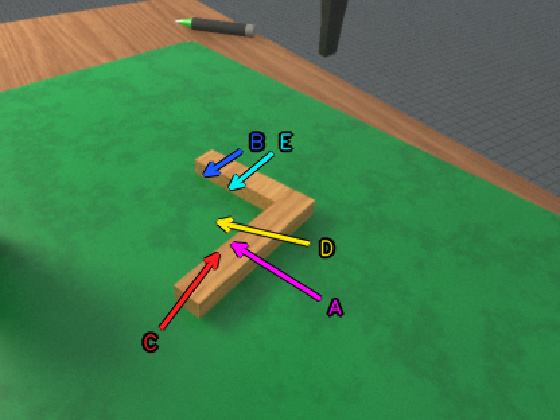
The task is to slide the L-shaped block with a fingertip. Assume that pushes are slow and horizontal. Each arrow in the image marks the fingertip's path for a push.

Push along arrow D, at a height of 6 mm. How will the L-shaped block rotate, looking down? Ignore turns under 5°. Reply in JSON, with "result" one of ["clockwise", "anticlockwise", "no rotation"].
{"result": "clockwise"}

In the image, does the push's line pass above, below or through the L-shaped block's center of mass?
Below it

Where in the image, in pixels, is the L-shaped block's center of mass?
(246, 216)

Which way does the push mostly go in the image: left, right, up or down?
left
